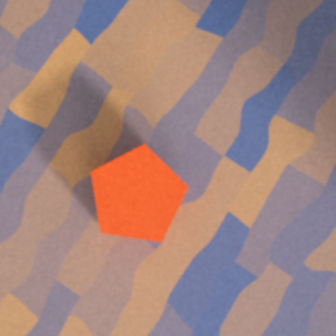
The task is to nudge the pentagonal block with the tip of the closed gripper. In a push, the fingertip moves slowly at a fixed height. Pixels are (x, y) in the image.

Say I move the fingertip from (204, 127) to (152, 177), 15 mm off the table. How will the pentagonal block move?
It slides along with almost no turn.
